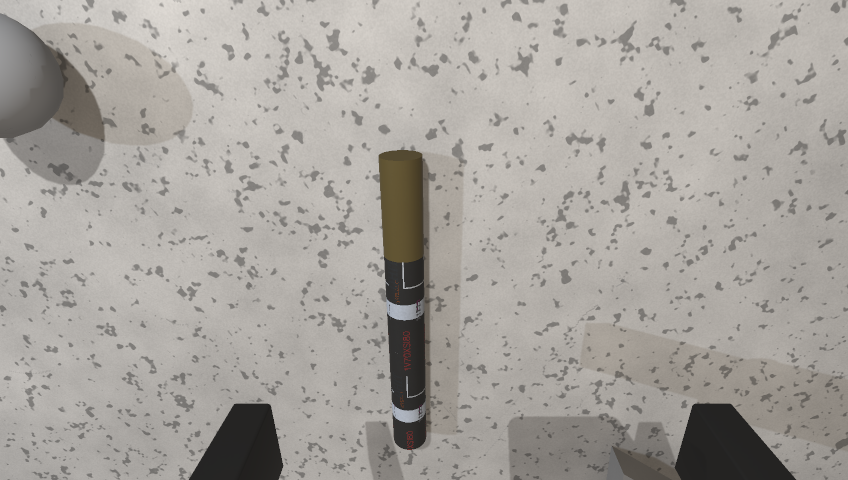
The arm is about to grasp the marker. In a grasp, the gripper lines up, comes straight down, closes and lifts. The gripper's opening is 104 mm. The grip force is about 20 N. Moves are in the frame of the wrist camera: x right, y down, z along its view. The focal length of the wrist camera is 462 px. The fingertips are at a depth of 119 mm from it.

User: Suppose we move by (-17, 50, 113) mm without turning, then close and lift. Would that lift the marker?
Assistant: Yes.

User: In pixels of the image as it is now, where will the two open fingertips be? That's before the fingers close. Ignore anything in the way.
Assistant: (314, 439) and (521, 440)

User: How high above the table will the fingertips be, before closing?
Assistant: 5 mm
